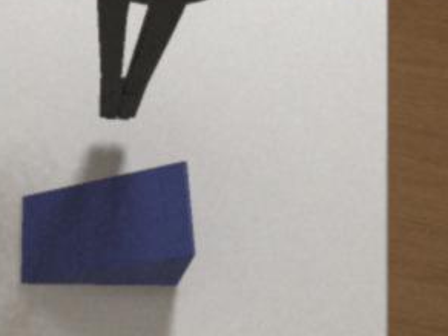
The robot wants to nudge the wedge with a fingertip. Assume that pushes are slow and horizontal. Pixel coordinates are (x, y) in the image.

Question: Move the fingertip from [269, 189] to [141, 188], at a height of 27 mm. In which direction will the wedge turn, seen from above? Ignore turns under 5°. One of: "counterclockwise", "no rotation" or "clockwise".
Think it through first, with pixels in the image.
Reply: In the image, it goes mostly left.
The center of mass is at [123, 230]. Projected to the push's height, it's at [126, 219].
The push's line passes above the center of mass.
Pushing left, above the center of mass, turns it counterclockwise.
Answer: counterclockwise
